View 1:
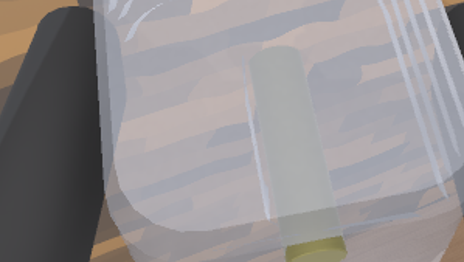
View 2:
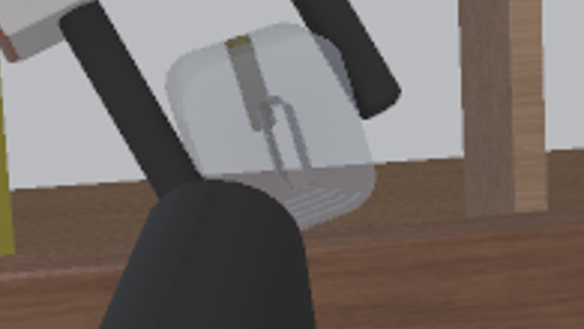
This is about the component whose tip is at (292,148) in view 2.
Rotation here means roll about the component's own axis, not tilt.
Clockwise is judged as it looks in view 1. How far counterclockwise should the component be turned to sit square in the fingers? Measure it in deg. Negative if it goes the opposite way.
-10
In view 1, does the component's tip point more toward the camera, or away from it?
Away
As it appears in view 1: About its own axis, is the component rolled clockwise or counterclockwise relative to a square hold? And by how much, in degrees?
10° counterclockwise
